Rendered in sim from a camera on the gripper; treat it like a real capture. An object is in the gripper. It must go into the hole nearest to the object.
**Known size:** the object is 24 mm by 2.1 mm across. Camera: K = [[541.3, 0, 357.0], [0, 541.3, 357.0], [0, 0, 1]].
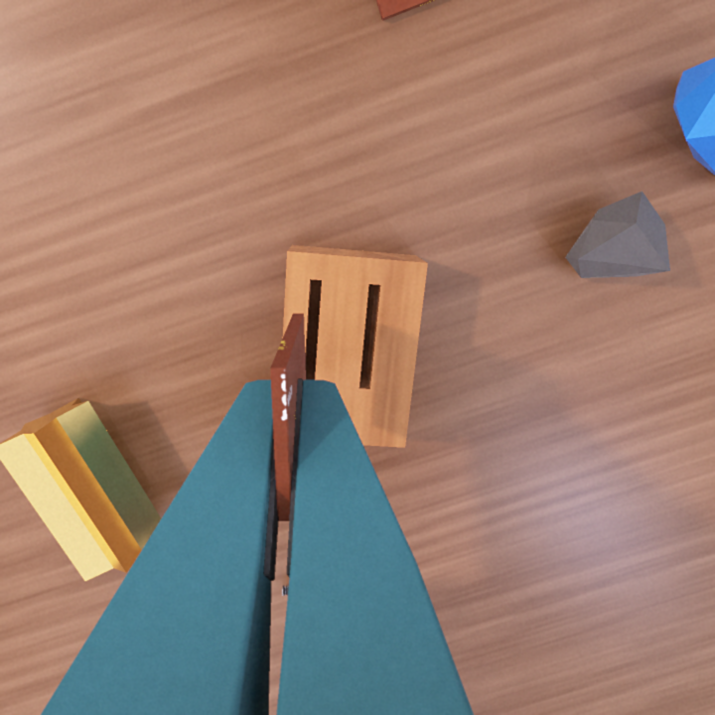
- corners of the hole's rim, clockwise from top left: (309, 279), (321, 280), (314, 385), (303, 384)

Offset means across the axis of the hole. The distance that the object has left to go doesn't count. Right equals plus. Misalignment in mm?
-2.0 mm

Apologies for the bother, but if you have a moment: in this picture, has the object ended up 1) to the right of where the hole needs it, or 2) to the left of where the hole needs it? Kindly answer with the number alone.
2
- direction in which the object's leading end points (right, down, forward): [-0.02, -0.31, 0.95]
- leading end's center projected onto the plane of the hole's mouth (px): (304, 349)

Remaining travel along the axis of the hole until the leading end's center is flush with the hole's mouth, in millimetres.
Hard to tell when looking along the axis: about 15 to 28 mm. A look from the side would settle it.
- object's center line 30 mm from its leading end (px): (283, 442)

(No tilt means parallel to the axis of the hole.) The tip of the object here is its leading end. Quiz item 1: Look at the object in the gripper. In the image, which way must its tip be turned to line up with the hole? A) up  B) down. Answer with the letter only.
B

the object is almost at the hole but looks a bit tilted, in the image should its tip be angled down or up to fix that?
its tip should be angled down.
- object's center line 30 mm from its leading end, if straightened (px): (290, 436)

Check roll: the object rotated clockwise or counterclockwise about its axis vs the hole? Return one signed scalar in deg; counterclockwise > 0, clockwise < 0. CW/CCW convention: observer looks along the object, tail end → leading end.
+4.9

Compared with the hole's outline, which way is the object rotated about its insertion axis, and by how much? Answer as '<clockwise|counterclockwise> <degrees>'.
counterclockwise 4.9

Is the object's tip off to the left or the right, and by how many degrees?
The right, 2.0°
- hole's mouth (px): (312, 333)
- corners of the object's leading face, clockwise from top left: (293, 312), (304, 312), (307, 428), (296, 428)

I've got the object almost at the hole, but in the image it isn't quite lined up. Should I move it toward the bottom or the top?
top

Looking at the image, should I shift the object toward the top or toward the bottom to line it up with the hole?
Shift it toward the top of the image.
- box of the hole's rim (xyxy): [303, 279, 321, 385]
